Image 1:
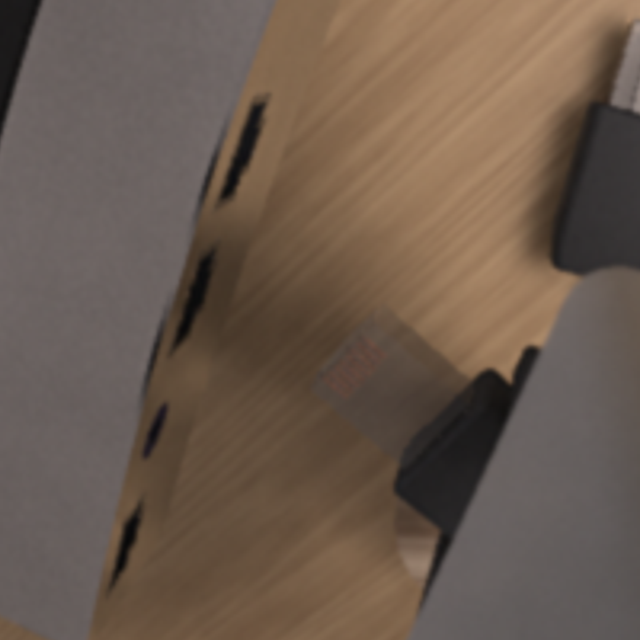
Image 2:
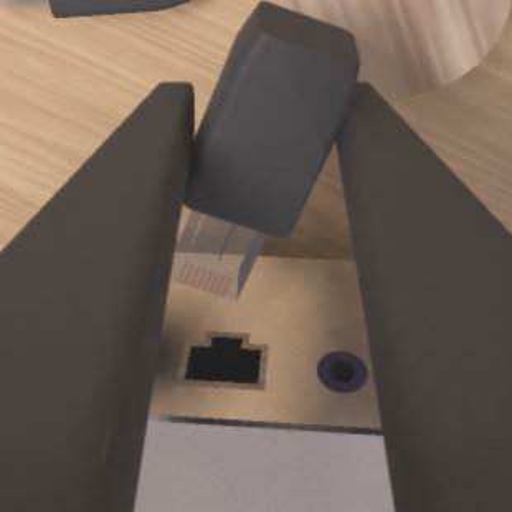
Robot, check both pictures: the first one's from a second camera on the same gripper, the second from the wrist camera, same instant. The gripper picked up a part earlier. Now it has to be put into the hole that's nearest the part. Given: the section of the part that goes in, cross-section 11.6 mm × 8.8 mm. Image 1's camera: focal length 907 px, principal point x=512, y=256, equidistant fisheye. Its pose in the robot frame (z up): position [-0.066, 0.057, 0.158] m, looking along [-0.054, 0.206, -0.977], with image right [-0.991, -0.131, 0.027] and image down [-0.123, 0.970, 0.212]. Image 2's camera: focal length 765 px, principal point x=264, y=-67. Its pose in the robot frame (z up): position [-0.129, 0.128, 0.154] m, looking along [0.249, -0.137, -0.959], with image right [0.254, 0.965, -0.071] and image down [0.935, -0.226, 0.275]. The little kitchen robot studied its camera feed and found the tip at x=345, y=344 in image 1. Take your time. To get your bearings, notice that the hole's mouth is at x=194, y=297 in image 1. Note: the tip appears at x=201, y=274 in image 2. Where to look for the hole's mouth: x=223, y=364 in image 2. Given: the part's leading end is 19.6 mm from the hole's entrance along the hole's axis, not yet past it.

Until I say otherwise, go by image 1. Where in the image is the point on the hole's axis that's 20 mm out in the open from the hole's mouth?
x=344, y=358
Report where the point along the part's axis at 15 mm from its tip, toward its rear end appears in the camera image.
x=440, y=426
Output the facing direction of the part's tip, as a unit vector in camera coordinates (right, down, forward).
[-0.73, -0.67, -0.16]
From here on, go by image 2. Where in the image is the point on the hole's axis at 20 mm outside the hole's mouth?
x=221, y=260
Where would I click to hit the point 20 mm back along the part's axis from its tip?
x=247, y=169
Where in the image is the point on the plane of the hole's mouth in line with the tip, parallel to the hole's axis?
x=204, y=378
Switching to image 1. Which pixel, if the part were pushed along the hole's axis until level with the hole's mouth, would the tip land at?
x=193, y=283
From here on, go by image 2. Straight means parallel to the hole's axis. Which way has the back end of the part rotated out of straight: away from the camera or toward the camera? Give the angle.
Toward the camera, 3.7°
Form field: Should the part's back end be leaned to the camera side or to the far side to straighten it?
The back end should be leaned 3.7° to the far side.
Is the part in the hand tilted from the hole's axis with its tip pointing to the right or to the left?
Left
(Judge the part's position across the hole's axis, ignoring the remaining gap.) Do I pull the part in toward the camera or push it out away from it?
Push it out away from the camera, 2.4 mm.
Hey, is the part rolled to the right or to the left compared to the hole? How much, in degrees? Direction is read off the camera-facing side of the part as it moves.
4.1 deg right
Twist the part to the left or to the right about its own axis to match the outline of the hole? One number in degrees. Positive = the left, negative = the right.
4.1
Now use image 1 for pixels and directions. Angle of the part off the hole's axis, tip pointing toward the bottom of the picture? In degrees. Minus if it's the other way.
-19.8
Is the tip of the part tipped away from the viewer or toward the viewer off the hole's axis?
Toward
